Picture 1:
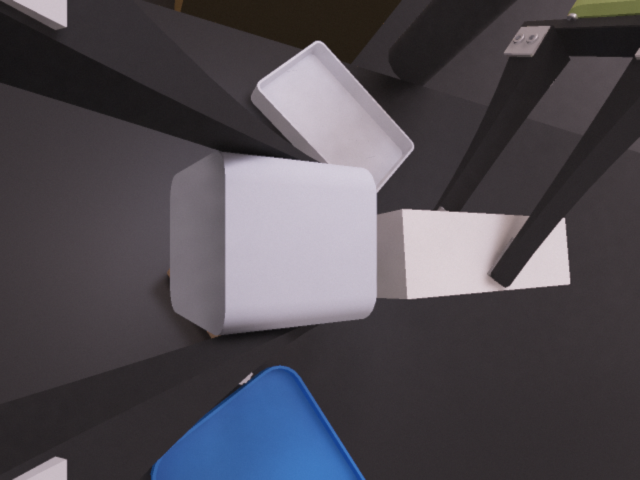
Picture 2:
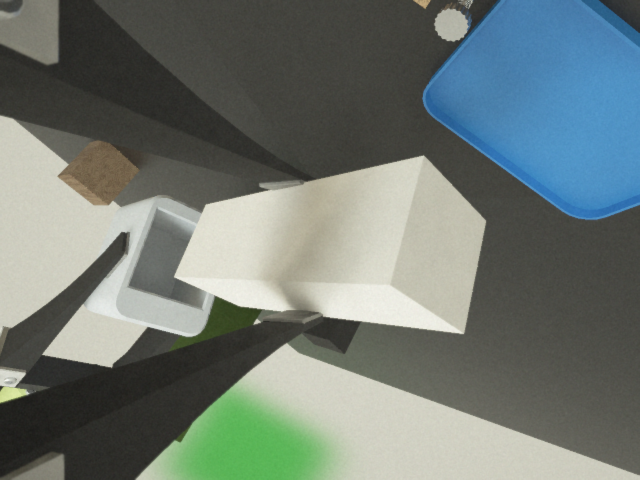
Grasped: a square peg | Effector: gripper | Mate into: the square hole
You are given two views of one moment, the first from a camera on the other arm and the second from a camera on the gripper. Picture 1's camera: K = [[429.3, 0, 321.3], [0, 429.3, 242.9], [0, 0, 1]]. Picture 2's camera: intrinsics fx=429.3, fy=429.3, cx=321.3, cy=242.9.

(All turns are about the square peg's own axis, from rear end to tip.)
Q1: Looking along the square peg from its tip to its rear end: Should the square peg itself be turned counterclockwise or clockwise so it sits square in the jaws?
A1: Clockwise

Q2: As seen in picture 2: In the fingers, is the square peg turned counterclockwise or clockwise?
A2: Clockwise
